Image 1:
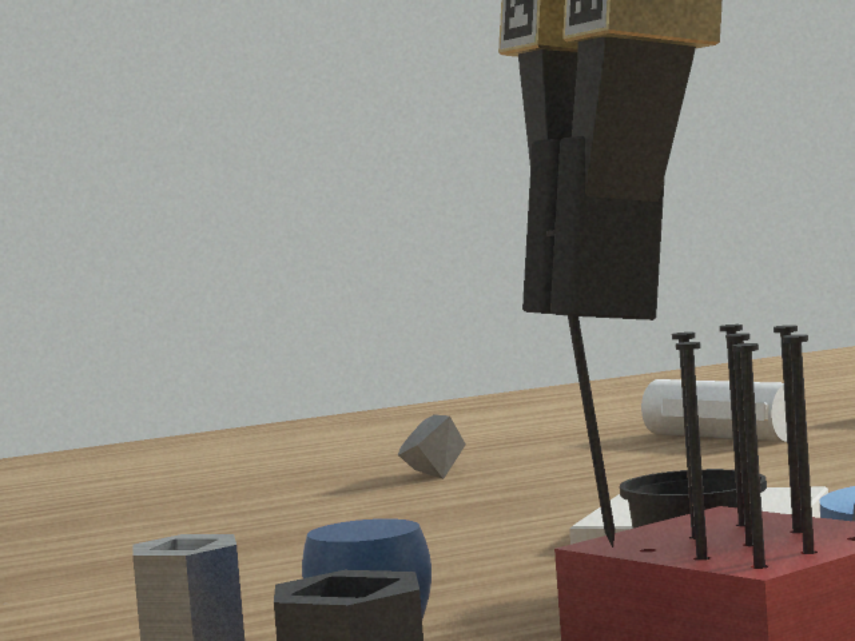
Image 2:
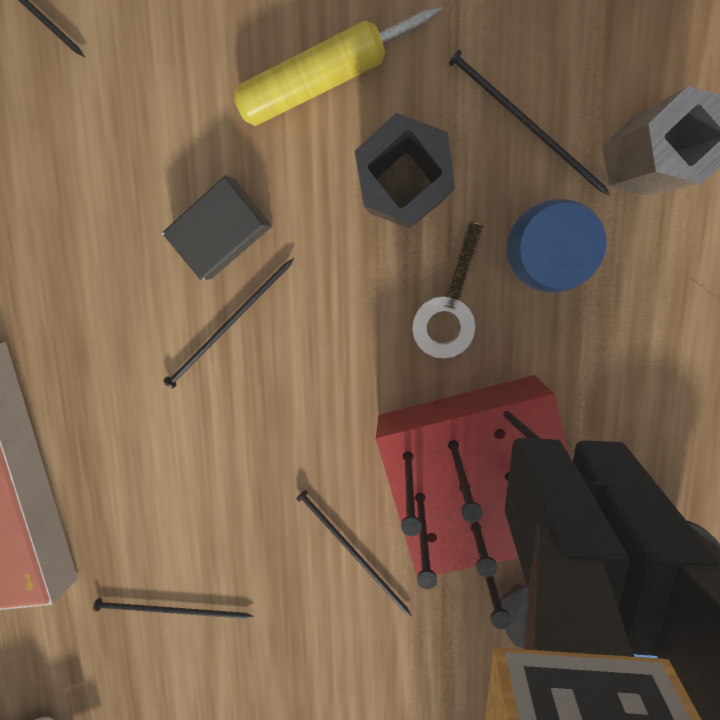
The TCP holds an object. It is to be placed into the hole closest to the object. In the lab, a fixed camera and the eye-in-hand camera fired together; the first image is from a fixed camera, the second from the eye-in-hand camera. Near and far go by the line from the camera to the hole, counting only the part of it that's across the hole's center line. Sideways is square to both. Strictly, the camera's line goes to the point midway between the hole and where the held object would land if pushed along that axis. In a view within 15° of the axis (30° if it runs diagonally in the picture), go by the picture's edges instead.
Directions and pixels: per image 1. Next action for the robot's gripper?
Swing the object's back end 6° to the right, pivoting on its tip. Shift the object 6.3 mm to the right and 3.0 mm away from the viewer. Then guide it straight in.
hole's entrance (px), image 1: [648, 550]
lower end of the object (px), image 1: [612, 547]
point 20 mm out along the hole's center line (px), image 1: [640, 441]
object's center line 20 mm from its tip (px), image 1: [594, 438]
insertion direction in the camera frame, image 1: [0.08, 0.99, 0.08]
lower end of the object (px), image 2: [504, 411]
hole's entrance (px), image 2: [499, 434]
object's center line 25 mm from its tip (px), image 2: [533, 437]
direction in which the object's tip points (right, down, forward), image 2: [0.01, -0.13, 0.99]
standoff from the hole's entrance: 1.6 mm
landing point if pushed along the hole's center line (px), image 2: [502, 410]
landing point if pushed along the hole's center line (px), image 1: [613, 555]
